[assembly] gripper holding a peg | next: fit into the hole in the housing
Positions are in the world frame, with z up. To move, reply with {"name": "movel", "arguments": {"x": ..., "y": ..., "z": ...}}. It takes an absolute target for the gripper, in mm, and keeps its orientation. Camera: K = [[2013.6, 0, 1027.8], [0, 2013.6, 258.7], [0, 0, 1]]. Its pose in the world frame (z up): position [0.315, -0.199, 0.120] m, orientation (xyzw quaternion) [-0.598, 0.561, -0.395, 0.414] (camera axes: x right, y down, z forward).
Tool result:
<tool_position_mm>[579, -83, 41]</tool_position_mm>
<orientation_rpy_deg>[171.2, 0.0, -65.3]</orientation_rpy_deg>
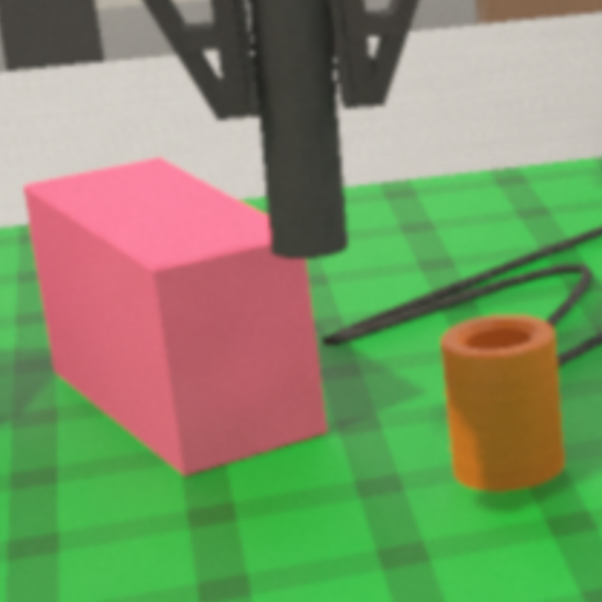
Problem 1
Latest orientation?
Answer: [171.2, 0.0, -65.3]
